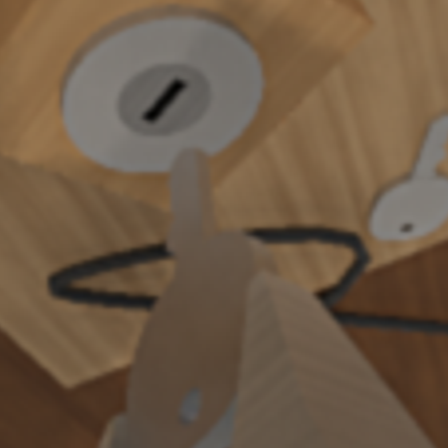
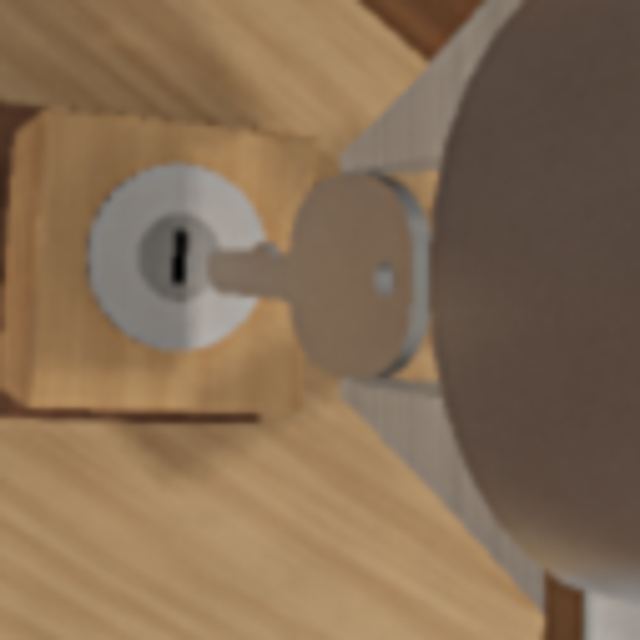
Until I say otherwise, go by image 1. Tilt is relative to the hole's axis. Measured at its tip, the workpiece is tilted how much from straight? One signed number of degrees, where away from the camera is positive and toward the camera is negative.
+12°

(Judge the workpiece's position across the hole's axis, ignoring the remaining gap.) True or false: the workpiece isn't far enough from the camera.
True

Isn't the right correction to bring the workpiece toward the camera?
No

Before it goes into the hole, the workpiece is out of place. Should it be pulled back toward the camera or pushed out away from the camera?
Pushed out

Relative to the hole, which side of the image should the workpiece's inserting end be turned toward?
Left

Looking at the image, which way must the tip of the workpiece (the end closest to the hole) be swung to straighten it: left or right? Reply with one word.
left

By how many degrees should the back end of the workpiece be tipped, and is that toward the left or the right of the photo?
7°, toward the right.
